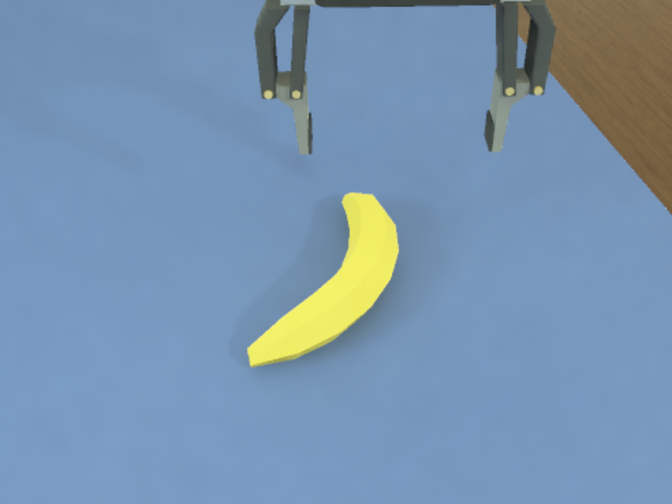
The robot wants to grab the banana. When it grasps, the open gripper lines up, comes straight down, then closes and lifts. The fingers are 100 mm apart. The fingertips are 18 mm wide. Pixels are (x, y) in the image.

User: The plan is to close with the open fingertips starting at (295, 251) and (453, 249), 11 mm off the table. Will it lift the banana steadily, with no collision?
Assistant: Yes
